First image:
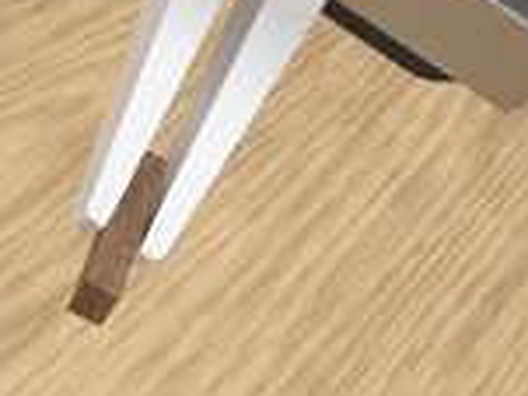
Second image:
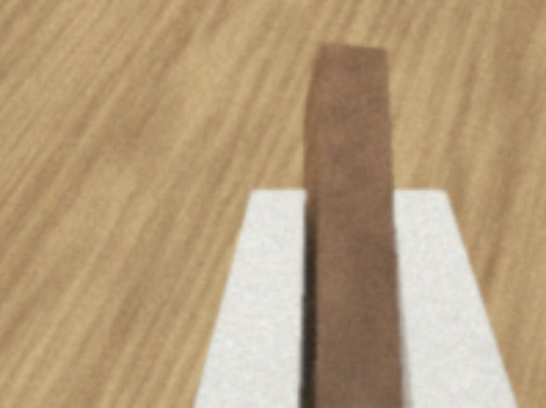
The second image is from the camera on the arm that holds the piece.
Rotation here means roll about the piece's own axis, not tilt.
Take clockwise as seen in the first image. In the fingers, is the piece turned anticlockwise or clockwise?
Anticlockwise

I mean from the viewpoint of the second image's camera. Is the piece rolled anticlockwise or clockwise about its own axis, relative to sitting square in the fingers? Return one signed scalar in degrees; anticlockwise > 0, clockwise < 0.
-9.2

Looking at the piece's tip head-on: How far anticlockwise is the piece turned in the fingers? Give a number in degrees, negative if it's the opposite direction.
9.2

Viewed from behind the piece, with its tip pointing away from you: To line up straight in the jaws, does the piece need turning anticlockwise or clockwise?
Anticlockwise
